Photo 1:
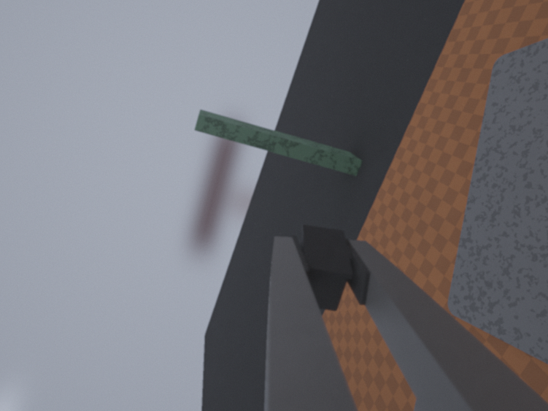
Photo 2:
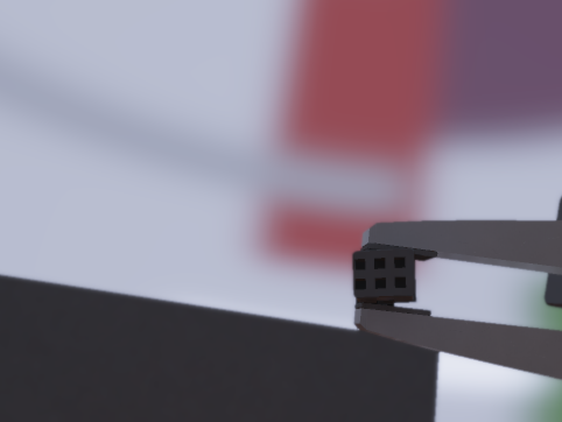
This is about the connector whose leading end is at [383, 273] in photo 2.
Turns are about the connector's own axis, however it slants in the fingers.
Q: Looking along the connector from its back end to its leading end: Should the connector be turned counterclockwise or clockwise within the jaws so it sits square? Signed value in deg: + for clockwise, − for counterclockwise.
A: -7.6

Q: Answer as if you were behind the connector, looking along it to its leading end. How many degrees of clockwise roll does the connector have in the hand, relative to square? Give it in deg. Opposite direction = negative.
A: 7.6

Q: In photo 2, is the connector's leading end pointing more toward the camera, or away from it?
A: Toward

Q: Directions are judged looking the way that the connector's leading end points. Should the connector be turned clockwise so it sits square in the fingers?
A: No

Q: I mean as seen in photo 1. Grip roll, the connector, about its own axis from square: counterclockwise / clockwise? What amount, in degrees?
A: Clockwise, 7.6 degrees
